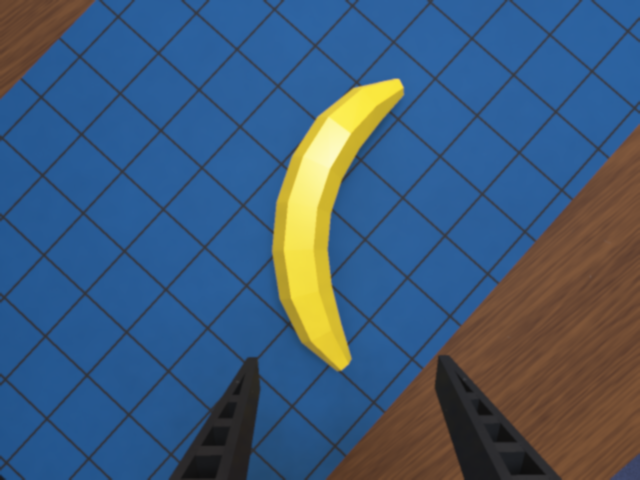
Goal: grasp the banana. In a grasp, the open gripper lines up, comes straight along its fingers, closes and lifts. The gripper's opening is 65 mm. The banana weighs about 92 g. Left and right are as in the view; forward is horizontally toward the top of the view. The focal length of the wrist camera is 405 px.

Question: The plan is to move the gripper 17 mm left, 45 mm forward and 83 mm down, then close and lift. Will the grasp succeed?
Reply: Yes
